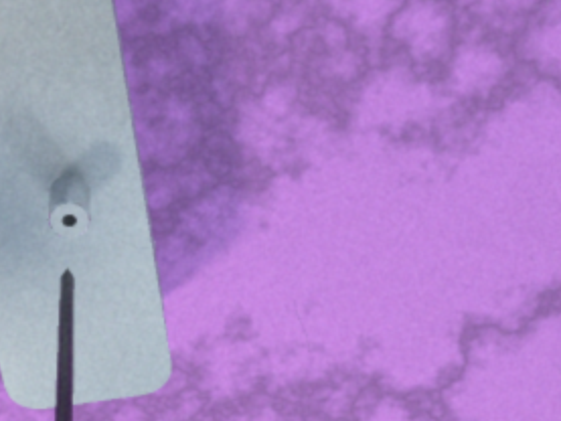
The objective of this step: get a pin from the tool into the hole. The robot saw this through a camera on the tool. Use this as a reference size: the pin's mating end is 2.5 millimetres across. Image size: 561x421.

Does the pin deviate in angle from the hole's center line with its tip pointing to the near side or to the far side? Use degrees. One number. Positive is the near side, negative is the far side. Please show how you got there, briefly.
If it were straight, the pin would be seen about 33° from end-on
It's seen about 28° from end-on
Its tail end leans 33 - 28 = 5° to the near side, so its tip points to the far side
=> -5
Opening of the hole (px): (69, 220)
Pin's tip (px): (67, 268)
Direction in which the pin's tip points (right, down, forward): [-0.03, -0.36, 0.93]
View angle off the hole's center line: 31°
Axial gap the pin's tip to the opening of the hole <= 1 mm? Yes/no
No
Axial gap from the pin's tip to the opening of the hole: 21.2 mm
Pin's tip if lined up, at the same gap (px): (67, 281)
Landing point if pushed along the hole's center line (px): (68, 208)
